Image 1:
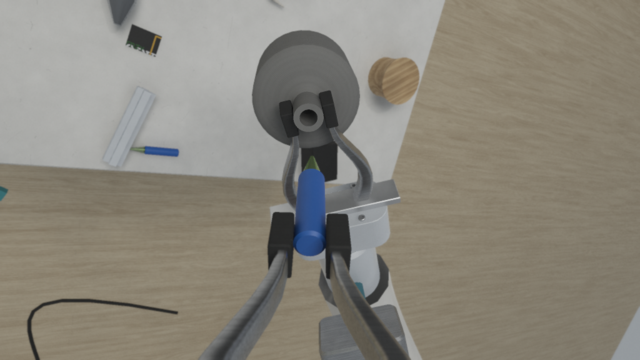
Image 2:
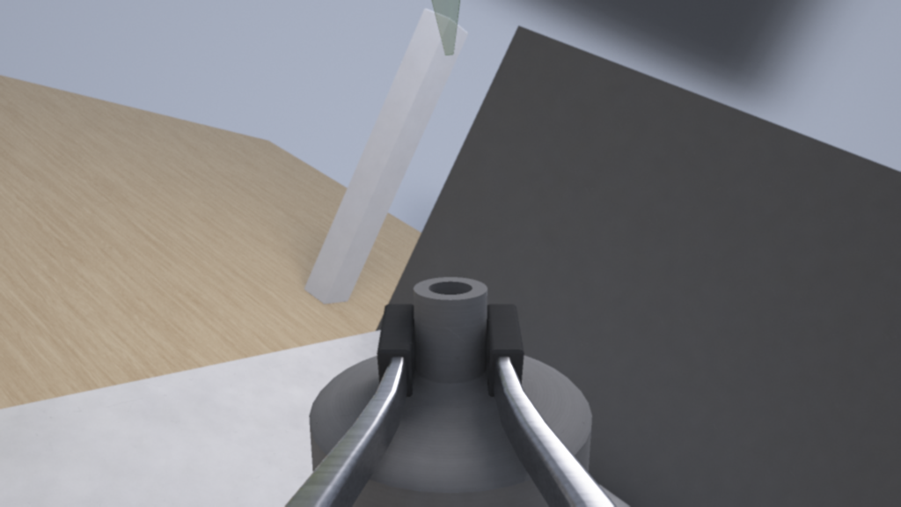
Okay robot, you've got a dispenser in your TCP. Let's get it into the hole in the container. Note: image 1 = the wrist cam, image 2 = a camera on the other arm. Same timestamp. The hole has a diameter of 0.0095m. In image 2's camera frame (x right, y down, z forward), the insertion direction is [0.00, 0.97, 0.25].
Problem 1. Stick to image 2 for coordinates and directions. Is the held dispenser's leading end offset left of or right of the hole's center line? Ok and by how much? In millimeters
Left, 0.2 mm
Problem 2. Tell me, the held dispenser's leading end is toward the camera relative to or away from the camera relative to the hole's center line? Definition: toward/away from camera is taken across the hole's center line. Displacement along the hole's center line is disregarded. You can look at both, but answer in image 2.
Away
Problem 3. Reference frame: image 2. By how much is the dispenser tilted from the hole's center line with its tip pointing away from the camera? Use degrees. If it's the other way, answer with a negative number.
-1
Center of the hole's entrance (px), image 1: [308, 118]
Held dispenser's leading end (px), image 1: [312, 157]
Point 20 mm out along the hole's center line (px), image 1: [310, 133]
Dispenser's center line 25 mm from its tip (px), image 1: [311, 189]
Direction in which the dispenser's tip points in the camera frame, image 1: [0.00, -0.51, 0.86]
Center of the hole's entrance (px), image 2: [450, 287]
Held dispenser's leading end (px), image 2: [449, 54]
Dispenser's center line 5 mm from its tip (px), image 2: [447, 28]
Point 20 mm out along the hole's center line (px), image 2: [450, 195]
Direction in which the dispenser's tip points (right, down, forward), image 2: [0.06, 0.97, 0.23]
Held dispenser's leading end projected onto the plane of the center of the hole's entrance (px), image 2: [449, 285]
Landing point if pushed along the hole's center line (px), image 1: [307, 114]
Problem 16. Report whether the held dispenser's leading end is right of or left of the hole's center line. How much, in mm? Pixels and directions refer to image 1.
Left, 0.5 mm
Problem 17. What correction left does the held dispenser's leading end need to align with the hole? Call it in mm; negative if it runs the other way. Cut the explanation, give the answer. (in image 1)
-0.5
